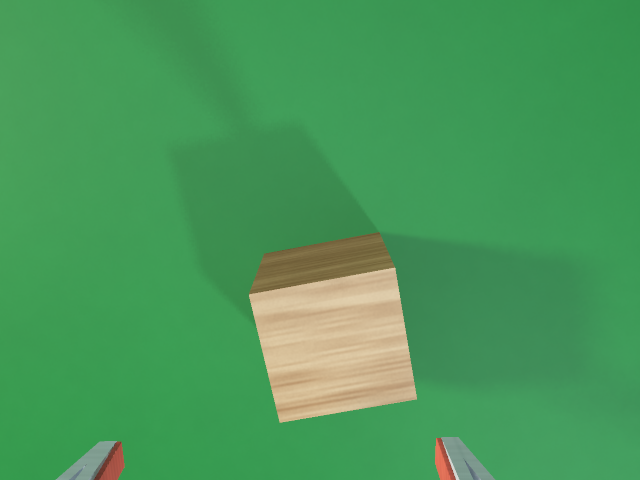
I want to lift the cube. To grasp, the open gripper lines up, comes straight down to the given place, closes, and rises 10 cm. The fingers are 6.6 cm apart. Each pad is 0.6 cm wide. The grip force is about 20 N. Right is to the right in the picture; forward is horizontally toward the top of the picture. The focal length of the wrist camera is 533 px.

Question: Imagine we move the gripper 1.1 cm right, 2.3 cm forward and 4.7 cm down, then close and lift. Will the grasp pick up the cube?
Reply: Yes.

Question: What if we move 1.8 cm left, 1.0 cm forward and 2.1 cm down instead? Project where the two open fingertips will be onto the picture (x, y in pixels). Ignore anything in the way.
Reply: (76, 362) and (344, 358)

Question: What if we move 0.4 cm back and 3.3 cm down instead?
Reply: (168, 390) and (409, 387)

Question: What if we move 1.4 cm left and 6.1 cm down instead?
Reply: (148, 332) and (352, 329)

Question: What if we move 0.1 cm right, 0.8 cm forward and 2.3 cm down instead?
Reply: (156, 366) and (420, 362)
